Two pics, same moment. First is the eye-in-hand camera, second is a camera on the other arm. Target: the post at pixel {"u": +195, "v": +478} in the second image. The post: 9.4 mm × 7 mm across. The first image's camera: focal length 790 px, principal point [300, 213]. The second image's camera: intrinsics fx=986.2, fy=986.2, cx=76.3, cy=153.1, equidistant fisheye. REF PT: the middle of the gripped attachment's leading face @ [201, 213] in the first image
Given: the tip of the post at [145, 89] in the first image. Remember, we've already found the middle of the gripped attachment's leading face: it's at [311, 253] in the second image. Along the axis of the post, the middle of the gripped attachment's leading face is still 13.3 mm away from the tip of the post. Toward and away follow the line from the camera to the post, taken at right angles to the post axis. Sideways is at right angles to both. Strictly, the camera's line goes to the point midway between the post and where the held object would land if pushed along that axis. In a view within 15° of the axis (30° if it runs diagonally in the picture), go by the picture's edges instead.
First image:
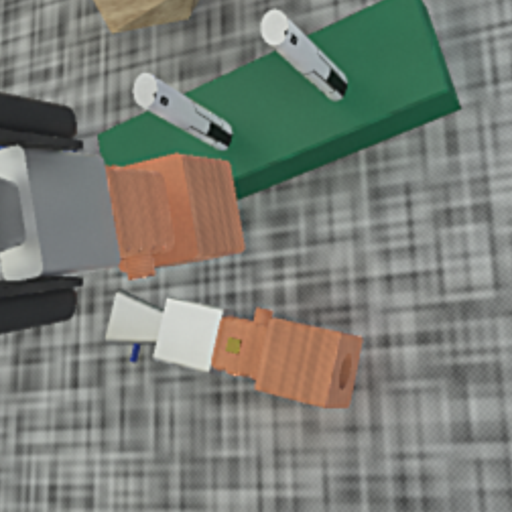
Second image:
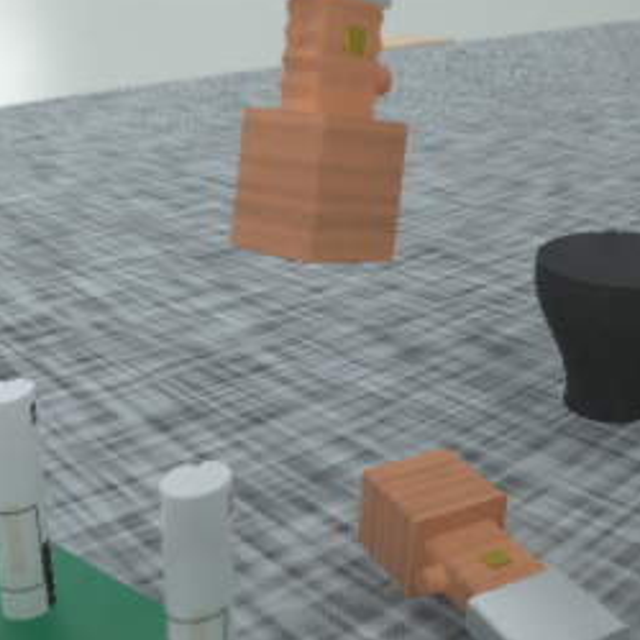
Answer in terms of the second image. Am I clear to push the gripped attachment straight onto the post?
Not yet. Swing the gripped attachment's tail end 8° to the left and 10° nearer to the camera, pivoting on its leading end. Twist it 9° anticlockwise, as seen from its tail end. Shift the gripped attachment 0.0155 m to the left and 0.0425 m nearer to the camera. Then guide it straight on.
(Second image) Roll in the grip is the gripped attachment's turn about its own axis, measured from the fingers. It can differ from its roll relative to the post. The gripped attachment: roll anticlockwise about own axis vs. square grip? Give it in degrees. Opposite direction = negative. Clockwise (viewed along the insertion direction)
11
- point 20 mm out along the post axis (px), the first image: [93, 58]
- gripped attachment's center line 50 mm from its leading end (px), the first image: [48, 213]
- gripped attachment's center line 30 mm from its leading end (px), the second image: [332, 53]
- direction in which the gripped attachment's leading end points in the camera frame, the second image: [-0.10, 0.99, 0.04]
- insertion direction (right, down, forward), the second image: [0.08, 0.98, 0.19]
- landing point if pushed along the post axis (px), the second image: [312, 336]
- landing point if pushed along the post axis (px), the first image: [232, 226]
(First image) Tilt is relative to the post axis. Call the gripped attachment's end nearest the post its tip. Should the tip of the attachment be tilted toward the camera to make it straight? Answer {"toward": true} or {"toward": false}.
{"toward": true}
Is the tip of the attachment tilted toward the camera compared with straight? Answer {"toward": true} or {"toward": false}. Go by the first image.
{"toward": false}
